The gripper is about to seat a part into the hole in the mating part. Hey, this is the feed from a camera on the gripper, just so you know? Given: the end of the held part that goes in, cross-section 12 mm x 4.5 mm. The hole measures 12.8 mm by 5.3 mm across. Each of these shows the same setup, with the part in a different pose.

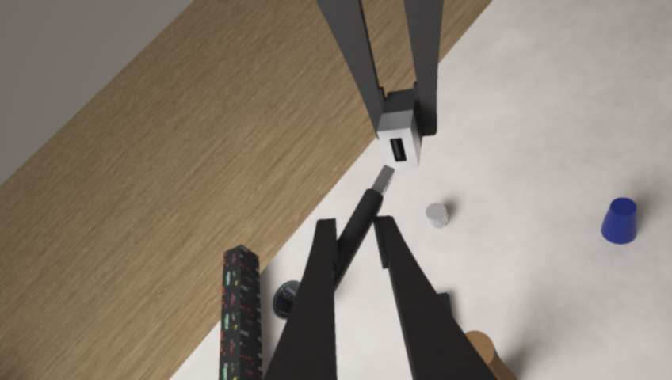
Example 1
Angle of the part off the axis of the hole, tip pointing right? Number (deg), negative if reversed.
16
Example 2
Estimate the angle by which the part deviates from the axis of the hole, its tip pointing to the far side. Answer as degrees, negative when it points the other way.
-22
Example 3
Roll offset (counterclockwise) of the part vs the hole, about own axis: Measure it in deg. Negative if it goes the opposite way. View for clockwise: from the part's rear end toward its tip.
-25
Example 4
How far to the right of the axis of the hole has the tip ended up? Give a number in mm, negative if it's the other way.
-2
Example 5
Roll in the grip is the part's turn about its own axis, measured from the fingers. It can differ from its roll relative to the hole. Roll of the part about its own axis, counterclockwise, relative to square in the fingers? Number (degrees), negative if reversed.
1
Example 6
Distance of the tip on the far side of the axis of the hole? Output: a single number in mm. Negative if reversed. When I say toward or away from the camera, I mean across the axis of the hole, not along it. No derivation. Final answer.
-1
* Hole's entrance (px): x=398, y=150
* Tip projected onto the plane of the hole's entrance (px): x=393, y=147

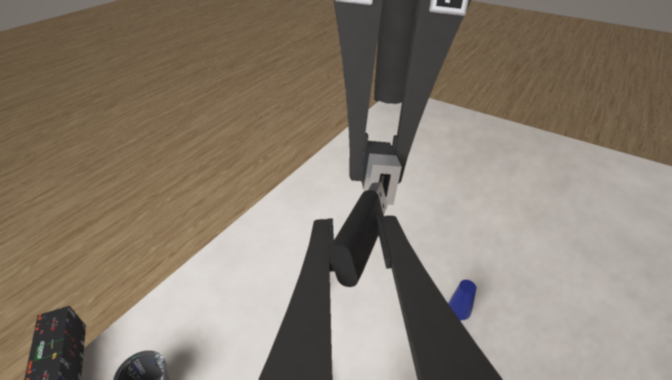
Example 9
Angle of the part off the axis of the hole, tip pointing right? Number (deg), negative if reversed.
19
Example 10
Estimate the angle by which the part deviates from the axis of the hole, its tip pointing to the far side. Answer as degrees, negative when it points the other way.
10
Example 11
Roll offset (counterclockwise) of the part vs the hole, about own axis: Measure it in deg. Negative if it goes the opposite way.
22
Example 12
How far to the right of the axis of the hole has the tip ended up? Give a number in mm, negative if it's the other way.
-3
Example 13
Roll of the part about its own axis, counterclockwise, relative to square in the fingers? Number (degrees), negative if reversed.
13
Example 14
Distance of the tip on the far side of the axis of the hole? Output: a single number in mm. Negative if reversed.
-8
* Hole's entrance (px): x=383, y=185
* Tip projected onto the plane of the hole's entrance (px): x=373, y=172

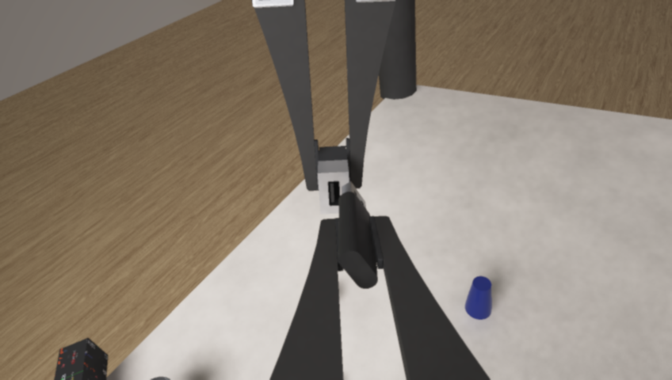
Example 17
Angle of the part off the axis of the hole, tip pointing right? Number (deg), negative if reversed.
2
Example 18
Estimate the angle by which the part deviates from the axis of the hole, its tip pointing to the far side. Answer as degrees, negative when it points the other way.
2
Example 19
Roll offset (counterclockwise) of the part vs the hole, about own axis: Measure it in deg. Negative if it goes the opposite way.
31
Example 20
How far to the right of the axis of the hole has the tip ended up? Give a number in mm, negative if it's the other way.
9
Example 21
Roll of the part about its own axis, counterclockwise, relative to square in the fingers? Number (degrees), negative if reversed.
31
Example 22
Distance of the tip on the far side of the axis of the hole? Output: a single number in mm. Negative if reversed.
-4
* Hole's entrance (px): x=334, y=193
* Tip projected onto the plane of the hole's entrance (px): x=352, y=184

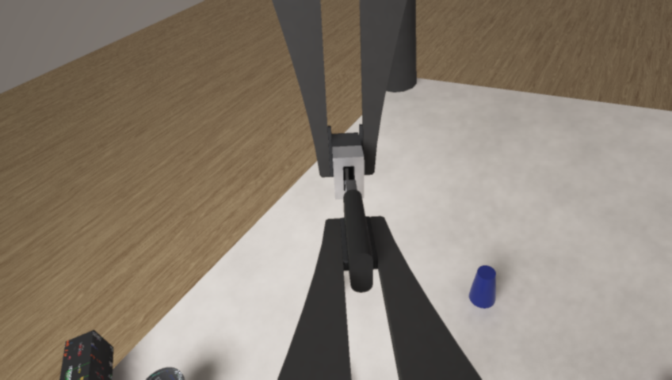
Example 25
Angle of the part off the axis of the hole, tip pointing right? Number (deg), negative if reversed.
0
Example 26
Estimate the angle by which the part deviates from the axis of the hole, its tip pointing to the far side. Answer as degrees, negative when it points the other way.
0
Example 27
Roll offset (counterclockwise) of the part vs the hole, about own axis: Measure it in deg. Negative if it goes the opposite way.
0
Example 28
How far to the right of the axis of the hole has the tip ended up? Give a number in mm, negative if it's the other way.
0
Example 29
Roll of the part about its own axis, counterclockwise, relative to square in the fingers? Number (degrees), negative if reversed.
0
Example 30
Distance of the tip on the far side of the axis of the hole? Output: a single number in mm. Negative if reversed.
0
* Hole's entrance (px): x=349, y=178
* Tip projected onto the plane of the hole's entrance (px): x=349, y=178

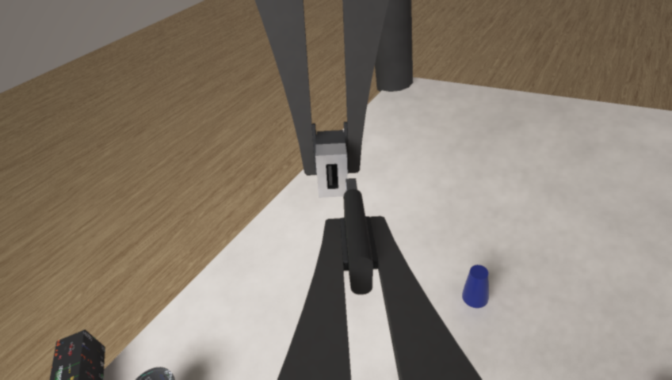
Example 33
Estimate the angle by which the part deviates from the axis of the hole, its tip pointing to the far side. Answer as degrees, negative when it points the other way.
-3
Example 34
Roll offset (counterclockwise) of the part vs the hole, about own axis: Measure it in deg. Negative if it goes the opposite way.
0
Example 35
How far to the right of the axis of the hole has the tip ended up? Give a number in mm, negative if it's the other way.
8
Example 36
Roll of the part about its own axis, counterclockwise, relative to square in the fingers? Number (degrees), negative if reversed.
0
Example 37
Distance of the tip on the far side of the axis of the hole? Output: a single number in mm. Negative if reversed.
1
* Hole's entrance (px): x=332, y=176
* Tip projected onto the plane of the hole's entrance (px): x=349, y=177

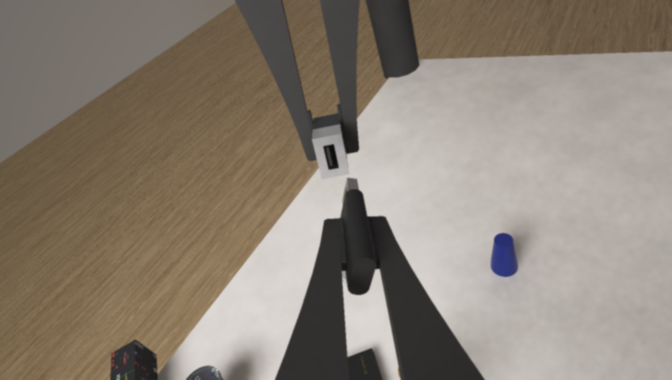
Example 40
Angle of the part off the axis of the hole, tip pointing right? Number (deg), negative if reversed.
-1
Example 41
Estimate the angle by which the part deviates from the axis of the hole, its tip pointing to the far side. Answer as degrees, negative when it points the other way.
-3
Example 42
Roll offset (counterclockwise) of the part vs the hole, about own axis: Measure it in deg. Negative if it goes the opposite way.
-21
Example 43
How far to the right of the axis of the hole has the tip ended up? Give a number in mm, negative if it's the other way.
7
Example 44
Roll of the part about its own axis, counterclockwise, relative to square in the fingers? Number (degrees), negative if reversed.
-12
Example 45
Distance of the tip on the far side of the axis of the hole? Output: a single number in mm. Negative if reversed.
5
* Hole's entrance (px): x=331, y=157
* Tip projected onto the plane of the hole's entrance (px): x=346, y=166

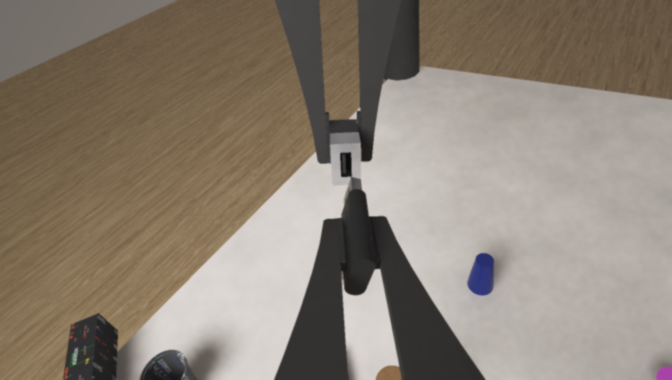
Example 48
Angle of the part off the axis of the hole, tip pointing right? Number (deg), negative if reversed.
1
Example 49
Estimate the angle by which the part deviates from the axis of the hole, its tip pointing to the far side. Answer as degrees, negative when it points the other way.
-2
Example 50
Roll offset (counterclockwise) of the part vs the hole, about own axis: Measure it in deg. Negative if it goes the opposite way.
-17
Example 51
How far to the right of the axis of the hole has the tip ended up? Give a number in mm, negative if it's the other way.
2
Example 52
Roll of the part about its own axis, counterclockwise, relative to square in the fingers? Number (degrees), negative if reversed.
-17
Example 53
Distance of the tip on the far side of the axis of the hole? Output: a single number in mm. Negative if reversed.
3
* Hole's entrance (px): x=346, y=164
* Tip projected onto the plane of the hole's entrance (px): x=349, y=170
